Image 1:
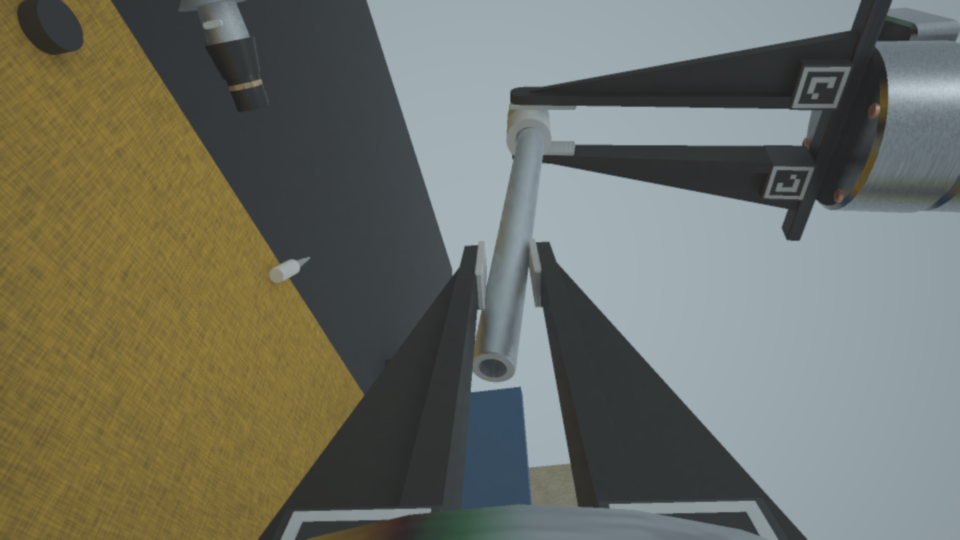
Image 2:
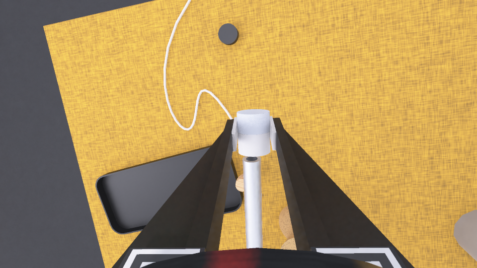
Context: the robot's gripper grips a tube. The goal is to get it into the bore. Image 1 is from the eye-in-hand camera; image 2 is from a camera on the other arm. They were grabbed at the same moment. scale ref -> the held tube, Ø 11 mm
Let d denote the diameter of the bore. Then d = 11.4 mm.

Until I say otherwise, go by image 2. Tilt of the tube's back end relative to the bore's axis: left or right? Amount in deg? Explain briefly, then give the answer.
Tip at [251, 158]
50 mm back along its center line: [253, 228]
If it were straight, that would be at [254, 232]
The difference has a component of 0.3 px left
At about 1.54 px/mm, that's 0.3 / 1.54 = 0.2 mm
Its back end leans asin(0.2 / 50) = 0° that way
Final answer: 0°

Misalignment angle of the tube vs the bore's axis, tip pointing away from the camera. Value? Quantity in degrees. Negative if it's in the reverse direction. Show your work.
Tip at [251, 158]
50 mm back along its center line: [253, 228]
If it were straight, that would be at [254, 232]
The difference has a component of 4.0 px farther from the camera
At about 0.92 px/mm, that's 4.0 / 0.92 = 4.3 mm
Its back end leans asin(4.3 / 50) = 5° that way, so its tip points closer to the camera
Final answer: -5

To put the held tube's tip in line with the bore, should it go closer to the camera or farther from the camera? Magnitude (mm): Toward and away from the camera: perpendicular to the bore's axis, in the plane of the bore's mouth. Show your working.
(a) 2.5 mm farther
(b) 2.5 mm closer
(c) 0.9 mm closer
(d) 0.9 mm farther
Image 2: tip at [251, 158], bore at [254, 151]
Image 1: tip at [531, 140], bore at [528, 139]
Let g be the gap along the axis, d the offset away from image 2's camera, and s the offset to the right in image 2
s ≈ -1.6 mm
In image 2 it looks 4.2 mm out along the axis: 0.95 g - 0.3 d = 4.2
In image 1 it looks 0.9 mm across the axis (right is positive): -1.0 d - 0.02 s = 0.9
Solving: g = 4.1 mm, d = -0.9 mm
Final answer: d

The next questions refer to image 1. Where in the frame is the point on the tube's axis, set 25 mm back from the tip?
[526, 170]

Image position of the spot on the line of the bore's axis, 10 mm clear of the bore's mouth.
[529, 151]

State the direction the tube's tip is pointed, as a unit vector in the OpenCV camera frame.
[0.15, -0.63, 0.76]

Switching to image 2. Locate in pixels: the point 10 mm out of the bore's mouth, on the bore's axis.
[254, 167]

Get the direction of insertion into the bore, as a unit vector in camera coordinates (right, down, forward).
[-0.04, -0.97, -0.24]

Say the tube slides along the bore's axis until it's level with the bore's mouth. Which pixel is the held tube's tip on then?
[251, 152]

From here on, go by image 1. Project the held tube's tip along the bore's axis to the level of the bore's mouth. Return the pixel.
[530, 136]
